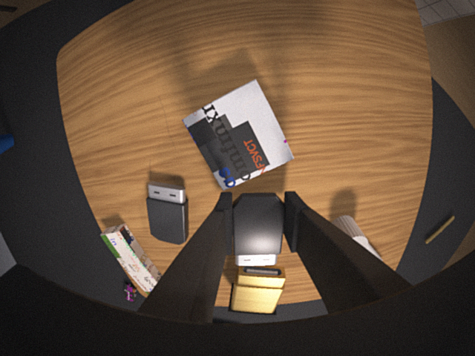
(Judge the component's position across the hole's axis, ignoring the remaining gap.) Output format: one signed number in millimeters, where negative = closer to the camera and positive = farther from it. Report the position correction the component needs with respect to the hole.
3

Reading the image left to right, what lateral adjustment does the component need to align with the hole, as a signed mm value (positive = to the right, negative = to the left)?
+6 mm

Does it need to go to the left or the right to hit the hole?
right

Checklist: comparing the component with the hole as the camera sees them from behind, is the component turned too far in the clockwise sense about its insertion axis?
No

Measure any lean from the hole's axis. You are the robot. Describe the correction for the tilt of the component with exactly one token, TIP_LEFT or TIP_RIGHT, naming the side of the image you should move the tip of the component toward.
TIP_LEFT

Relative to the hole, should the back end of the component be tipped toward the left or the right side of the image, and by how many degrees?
Toward the right side, 7.2 degrees

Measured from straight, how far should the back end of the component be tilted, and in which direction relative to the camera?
4.9°, toward the camera

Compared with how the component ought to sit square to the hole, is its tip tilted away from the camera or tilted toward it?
Toward it

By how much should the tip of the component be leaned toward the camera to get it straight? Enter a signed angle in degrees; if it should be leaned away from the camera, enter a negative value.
-4.9°
